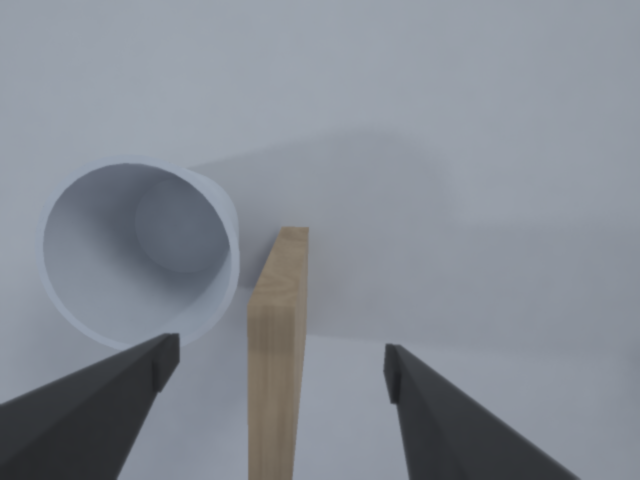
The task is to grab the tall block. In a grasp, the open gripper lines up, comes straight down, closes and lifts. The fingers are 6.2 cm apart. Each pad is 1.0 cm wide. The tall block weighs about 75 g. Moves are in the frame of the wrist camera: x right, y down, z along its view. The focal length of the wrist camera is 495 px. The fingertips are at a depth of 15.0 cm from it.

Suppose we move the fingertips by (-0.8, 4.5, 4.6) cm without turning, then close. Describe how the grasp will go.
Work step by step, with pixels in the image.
Open fingertips: (193, 434) and (349, 441)
Their height above the table: 10.0 cm
Way in: clear.
The fingers overlap it by 2.6 cm from their tips.
Width at the pads: 1.4 cm
Once gripped, the pads press on it head-on.
Weight: about 75 g
Center of mass: (285, 323), 3.1 cm horizontally from the middle of where it's gripped
The pads can hold that.
Answer: It's held firmly, and lifts cleanly.
